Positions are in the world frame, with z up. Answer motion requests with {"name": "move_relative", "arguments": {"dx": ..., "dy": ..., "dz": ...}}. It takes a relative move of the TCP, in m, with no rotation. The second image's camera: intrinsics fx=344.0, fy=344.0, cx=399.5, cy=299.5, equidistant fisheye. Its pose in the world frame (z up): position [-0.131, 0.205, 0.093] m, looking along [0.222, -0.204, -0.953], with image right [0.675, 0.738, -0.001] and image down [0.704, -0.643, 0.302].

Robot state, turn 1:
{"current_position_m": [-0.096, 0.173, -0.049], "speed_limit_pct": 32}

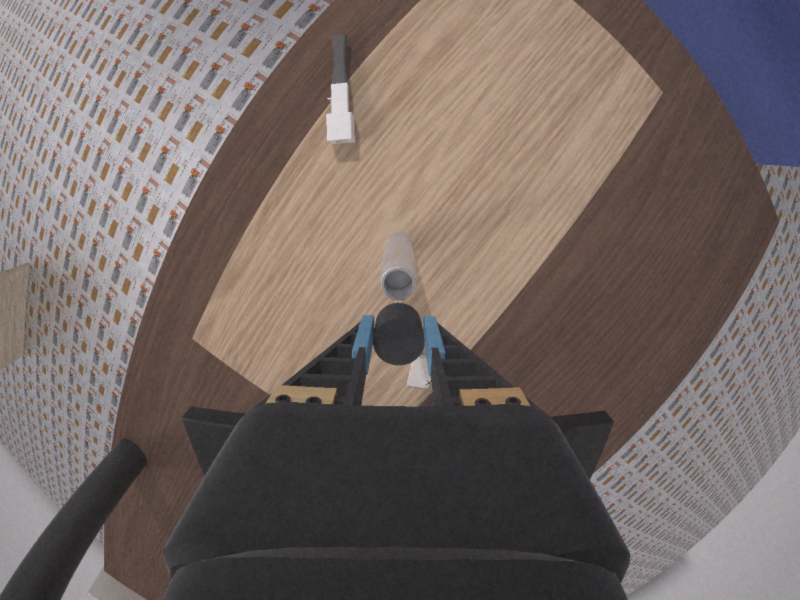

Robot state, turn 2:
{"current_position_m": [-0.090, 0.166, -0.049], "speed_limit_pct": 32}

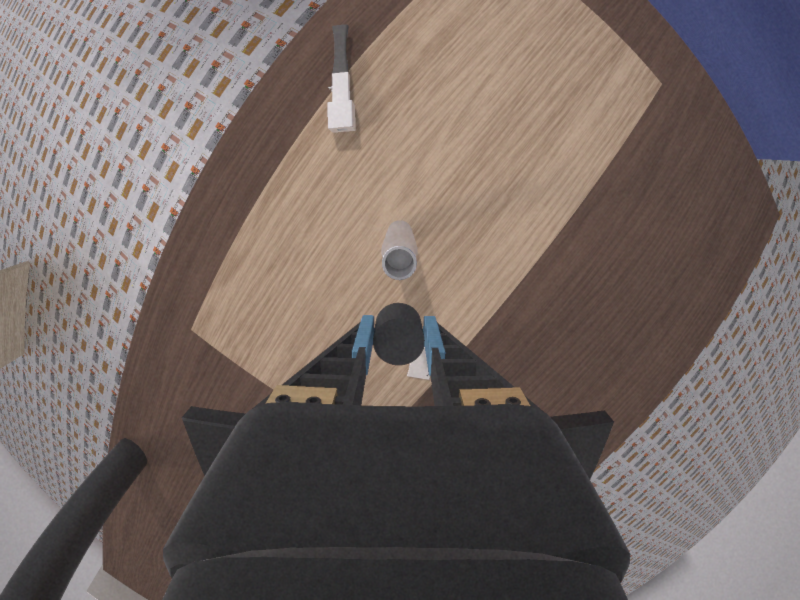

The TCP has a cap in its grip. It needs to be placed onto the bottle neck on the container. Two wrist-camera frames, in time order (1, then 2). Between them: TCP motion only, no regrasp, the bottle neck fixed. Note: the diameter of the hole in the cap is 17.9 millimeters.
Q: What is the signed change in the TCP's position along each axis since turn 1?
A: [0.006, -0.007, 0.000]

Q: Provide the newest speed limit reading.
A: 32%
